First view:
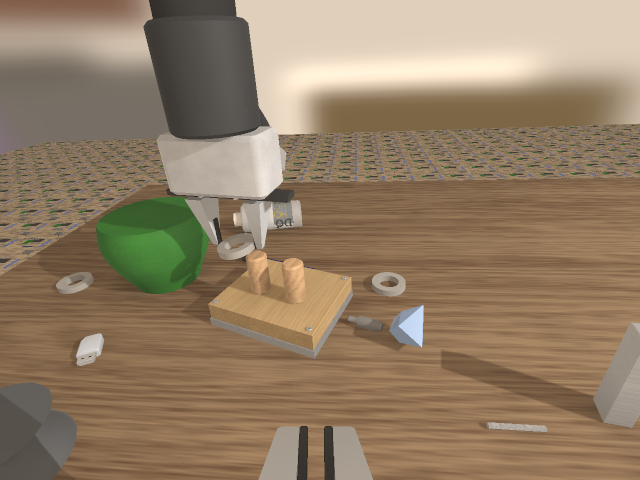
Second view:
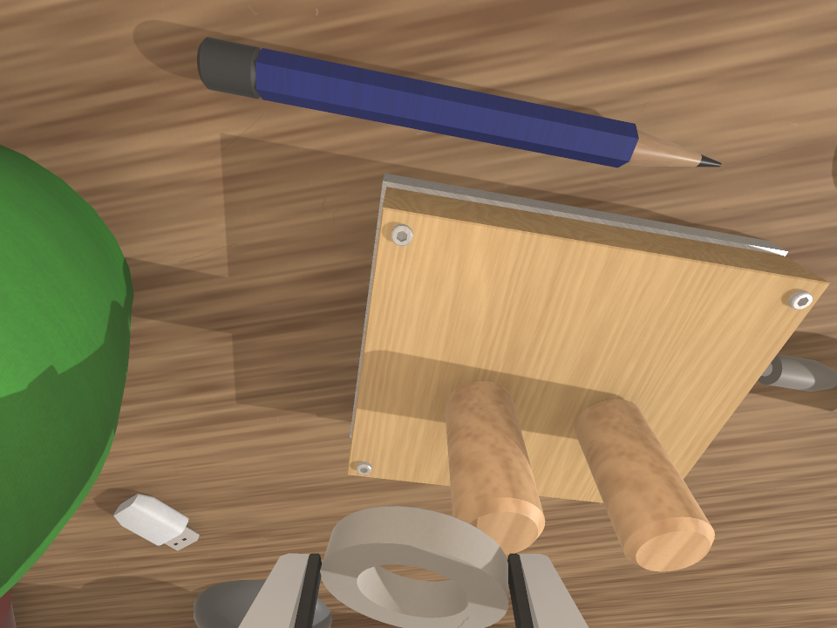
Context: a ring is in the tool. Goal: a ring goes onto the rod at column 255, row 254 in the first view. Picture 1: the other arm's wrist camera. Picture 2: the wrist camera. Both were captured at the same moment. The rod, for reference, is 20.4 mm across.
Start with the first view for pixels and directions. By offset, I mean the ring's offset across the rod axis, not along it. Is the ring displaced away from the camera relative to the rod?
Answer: Yes

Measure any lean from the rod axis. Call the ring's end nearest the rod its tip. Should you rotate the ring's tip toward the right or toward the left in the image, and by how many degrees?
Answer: Toward the left, 10°

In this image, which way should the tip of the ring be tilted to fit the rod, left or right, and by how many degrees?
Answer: Left, 10 degrees

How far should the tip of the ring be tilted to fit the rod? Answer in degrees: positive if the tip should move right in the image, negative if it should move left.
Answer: -10°

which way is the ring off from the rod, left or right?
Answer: left
